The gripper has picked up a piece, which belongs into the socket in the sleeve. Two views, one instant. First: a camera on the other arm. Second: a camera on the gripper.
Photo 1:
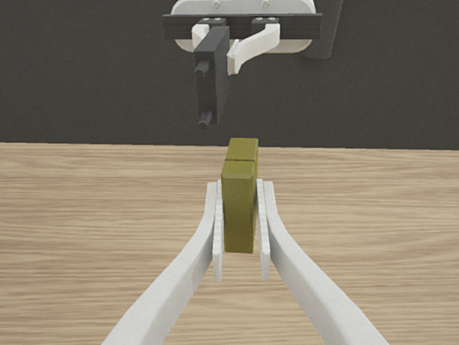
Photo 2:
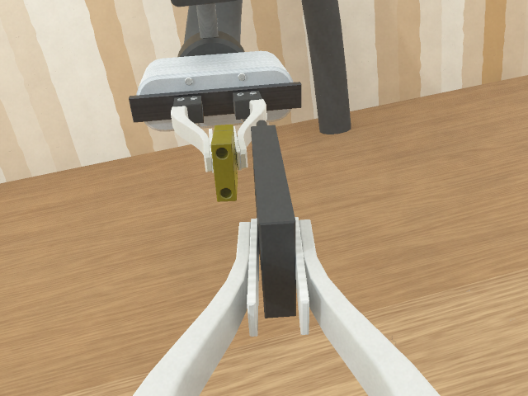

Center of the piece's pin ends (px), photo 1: [201, 100]
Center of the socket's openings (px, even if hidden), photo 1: [244, 175]
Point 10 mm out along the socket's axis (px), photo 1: [247, 161]
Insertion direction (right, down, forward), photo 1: [-0.12, 0.51, -0.85]
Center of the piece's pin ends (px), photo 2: [262, 148]
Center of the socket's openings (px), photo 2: [224, 174]
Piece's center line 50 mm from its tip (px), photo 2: [272, 221]
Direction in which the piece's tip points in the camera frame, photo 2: [-0.06, -0.52, 0.85]
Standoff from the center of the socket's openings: 19 mm
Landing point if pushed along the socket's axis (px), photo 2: [261, 130]
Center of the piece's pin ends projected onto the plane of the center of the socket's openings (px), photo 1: [189, 121]

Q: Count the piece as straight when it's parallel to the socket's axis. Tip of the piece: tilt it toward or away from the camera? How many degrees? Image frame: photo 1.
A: Away, 2°

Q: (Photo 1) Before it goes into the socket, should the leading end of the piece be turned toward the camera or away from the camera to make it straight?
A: away

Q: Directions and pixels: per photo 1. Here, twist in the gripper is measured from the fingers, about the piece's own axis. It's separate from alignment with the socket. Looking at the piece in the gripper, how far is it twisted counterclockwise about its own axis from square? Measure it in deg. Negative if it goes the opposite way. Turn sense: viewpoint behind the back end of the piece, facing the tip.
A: 0

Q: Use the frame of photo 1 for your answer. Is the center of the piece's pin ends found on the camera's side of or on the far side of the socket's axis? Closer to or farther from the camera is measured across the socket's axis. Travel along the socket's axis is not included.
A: Camera's side
